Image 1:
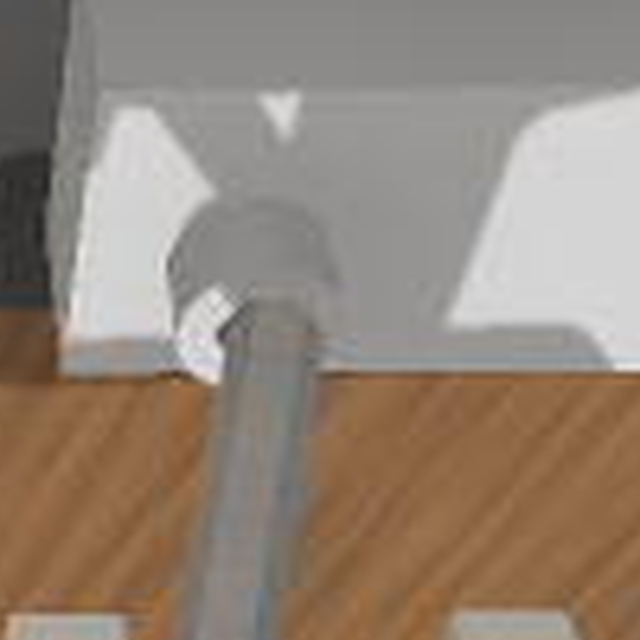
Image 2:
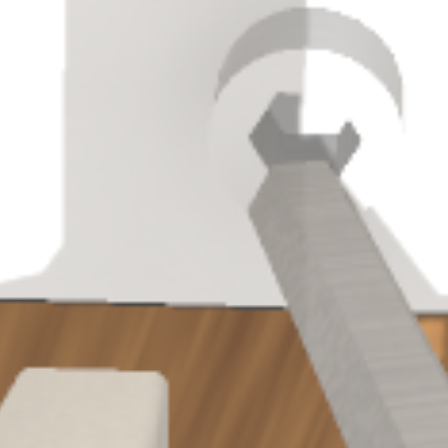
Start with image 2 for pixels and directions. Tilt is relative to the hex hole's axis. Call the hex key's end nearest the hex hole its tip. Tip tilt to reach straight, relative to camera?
3° toward the camera.
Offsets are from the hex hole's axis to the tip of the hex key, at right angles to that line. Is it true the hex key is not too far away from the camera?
No
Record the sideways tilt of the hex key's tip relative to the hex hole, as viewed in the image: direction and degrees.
Left, 14°
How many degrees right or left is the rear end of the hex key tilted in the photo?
14° right.
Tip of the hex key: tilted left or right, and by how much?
Left by 14°
